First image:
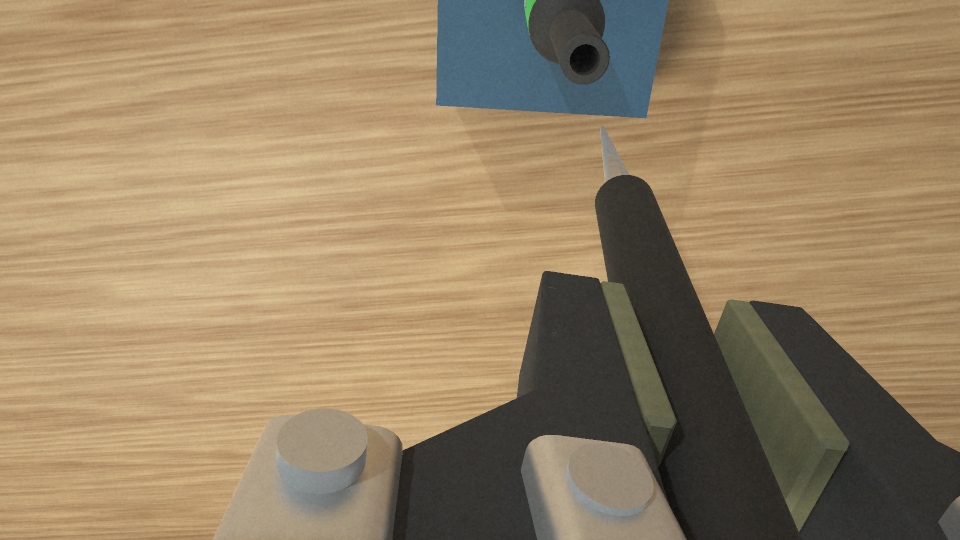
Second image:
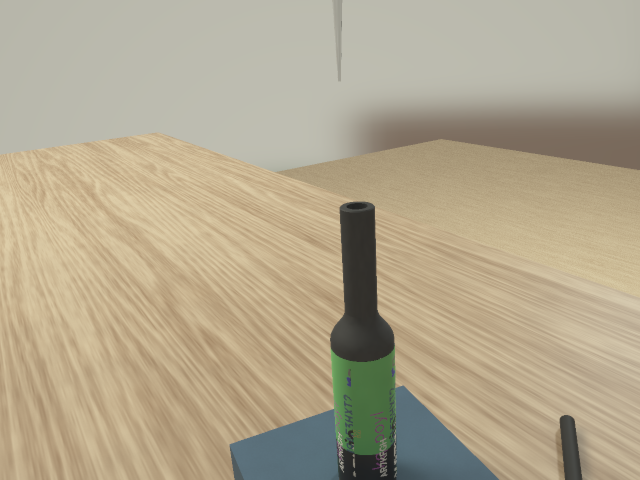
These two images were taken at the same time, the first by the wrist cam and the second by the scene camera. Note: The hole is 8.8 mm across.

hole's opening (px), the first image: (584, 59)
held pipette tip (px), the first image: (602, 128)
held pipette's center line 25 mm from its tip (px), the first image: (611, 160)
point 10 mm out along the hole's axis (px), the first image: (588, 67)
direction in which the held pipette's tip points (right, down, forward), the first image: [0.10, -0.45, 0.89]
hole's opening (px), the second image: (357, 206)
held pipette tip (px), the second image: (339, 81)
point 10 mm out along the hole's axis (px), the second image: (356, 182)
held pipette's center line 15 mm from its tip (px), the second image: (338, 39)
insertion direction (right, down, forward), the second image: [0.06, 0.94, 0.35]
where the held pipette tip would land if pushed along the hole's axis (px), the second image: (345, 207)
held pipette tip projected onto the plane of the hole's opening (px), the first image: (579, 76)
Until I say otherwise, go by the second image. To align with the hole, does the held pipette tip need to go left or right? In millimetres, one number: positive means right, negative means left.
5
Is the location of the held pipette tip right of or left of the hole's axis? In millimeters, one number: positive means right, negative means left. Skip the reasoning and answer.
-5
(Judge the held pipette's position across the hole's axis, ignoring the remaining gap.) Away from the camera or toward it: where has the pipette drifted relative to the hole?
Toward it
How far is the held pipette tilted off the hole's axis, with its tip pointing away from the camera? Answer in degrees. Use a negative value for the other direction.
-5
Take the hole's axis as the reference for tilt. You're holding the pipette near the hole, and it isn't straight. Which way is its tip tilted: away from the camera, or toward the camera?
toward
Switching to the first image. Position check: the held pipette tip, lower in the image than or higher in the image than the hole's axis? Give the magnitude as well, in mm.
5 mm lower
